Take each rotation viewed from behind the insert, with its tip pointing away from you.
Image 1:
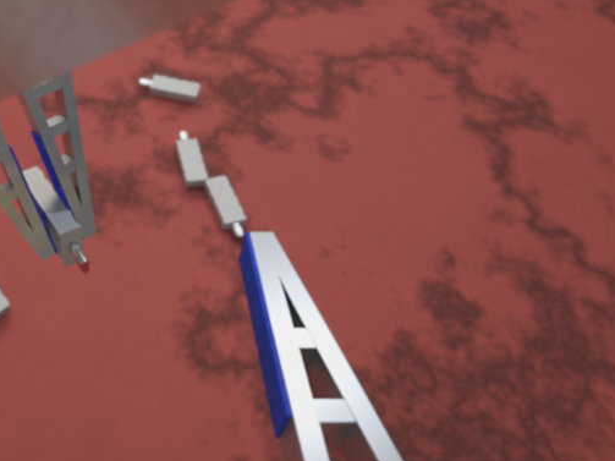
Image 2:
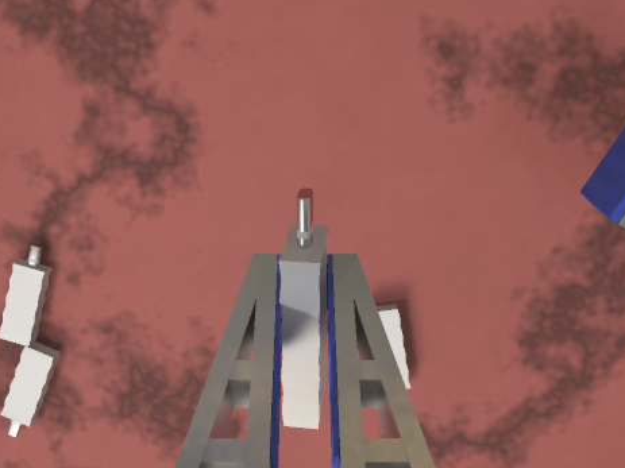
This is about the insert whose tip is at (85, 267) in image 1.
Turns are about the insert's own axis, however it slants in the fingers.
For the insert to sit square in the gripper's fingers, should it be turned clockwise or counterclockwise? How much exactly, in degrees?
8° clockwise
